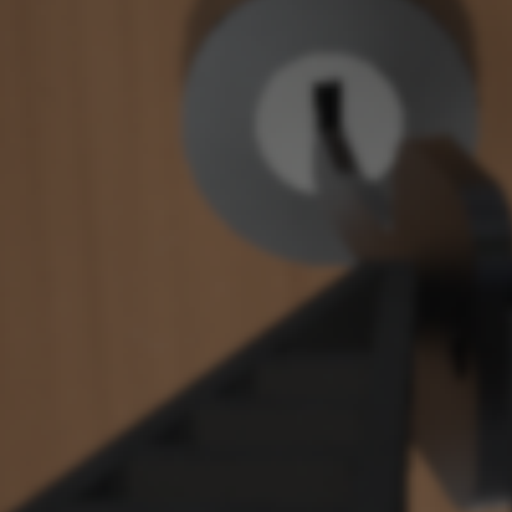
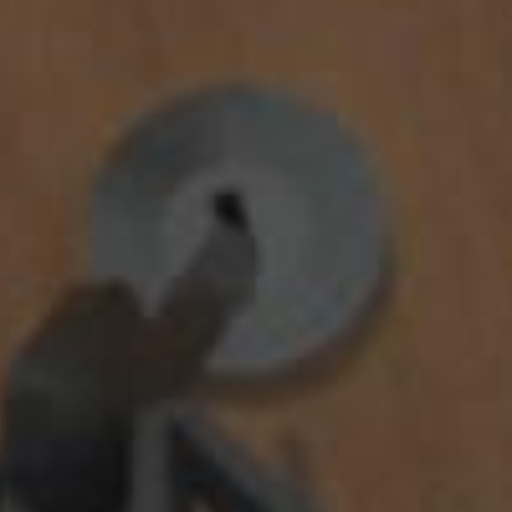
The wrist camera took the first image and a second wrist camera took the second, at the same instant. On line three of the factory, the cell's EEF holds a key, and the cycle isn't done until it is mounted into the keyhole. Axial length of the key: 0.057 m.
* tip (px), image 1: (323, 157)
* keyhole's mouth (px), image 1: (329, 124)
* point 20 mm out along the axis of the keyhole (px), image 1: (317, 180)
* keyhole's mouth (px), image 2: (235, 232)
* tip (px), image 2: (240, 257)
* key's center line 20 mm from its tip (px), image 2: (189, 342)
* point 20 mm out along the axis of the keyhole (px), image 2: (248, 303)
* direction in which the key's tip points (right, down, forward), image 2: [0.31, -0.32, 0.90]
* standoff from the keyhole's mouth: 10 mm
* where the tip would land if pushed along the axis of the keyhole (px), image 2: (234, 225)
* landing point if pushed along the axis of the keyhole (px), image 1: (328, 131)

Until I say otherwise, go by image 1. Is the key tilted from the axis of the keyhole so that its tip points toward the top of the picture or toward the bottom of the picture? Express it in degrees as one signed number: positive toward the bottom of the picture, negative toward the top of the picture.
-1

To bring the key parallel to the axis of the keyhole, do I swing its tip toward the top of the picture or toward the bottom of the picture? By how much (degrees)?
1° down

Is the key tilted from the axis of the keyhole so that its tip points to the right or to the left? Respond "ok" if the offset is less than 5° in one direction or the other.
left

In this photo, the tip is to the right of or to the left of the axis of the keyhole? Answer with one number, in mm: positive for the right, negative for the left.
0

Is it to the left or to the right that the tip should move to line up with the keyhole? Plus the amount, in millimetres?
0 mm

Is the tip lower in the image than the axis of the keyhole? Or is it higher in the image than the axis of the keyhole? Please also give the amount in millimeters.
1 mm lower
